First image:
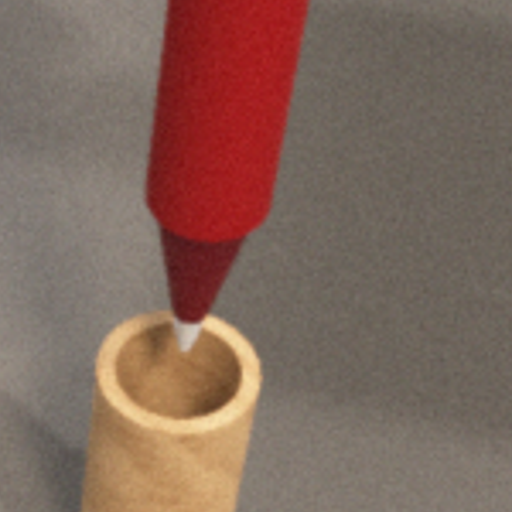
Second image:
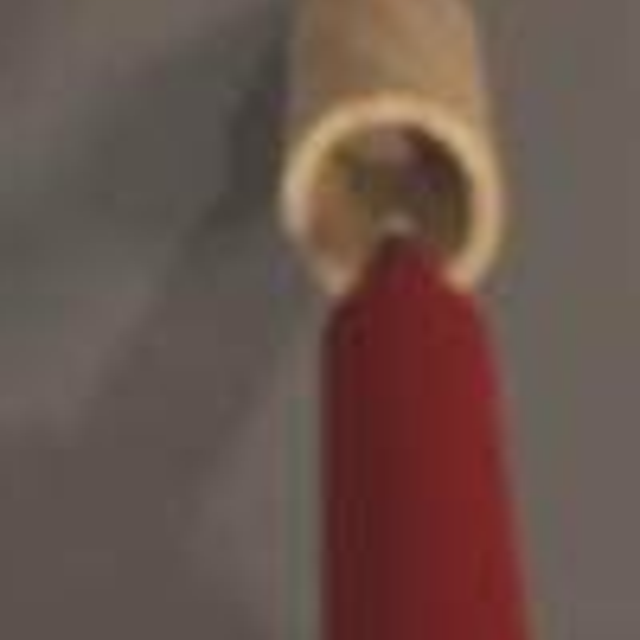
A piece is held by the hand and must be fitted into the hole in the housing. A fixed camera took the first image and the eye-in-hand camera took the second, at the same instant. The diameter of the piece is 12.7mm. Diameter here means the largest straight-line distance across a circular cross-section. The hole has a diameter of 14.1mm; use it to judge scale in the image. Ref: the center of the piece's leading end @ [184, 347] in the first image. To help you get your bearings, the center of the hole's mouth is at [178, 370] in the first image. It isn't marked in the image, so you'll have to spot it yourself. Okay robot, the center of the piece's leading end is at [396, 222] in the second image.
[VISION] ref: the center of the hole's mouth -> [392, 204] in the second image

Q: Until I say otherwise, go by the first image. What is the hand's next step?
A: It's lined up and straight, so push it straight in.
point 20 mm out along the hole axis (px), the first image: [197, 244]
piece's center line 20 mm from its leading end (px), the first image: [204, 217]
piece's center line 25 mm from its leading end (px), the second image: [406, 364]
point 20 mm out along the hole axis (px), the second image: [399, 312]
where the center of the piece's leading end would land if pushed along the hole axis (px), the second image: [395, 200]
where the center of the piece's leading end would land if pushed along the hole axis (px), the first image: [180, 372]
